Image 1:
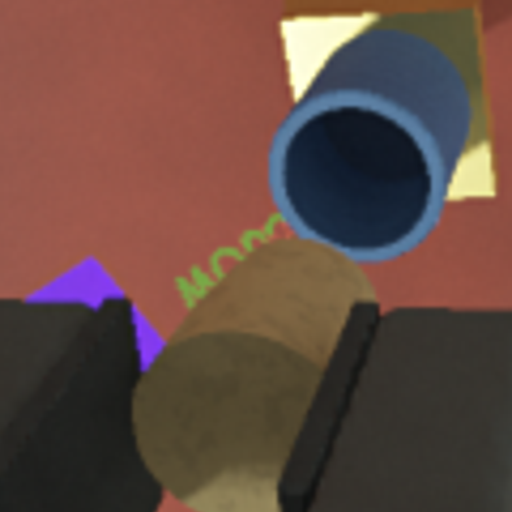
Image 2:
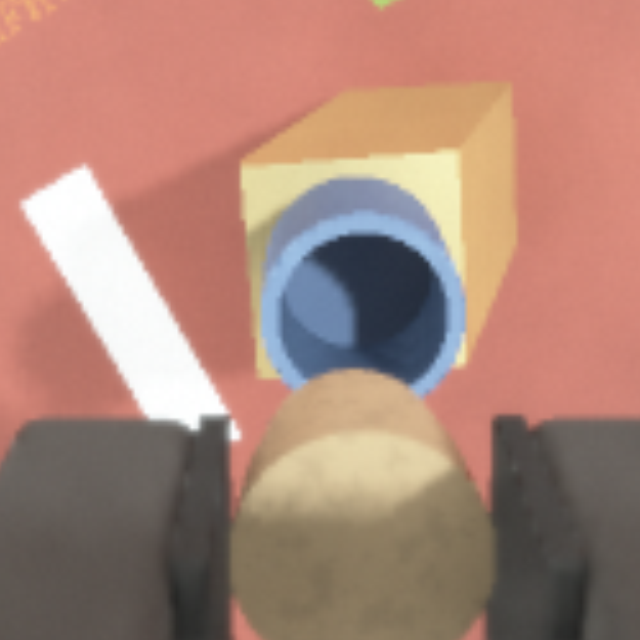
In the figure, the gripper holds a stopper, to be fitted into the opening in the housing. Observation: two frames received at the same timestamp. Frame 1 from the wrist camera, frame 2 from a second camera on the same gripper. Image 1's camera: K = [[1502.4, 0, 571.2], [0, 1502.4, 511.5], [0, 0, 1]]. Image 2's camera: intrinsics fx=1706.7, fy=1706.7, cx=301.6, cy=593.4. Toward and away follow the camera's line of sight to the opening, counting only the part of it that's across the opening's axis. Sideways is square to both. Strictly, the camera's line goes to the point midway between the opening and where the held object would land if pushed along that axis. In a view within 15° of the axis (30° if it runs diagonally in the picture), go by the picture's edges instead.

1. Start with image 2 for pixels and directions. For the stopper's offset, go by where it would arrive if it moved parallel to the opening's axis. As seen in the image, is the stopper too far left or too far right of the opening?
Too far left
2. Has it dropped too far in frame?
Yes
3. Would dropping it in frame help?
No
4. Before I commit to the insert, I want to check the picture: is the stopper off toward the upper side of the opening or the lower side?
It's off toward the lower side in the picture.
